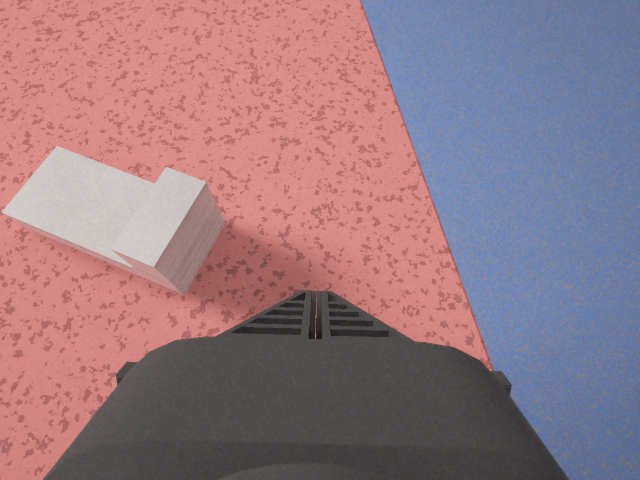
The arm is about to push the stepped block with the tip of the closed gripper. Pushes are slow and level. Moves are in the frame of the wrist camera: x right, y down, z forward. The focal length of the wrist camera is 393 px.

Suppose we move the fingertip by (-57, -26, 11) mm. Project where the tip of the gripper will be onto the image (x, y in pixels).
(176, 227)

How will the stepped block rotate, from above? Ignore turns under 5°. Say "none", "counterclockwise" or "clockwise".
none

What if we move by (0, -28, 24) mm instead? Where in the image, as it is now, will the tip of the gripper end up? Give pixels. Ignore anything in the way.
(317, 223)
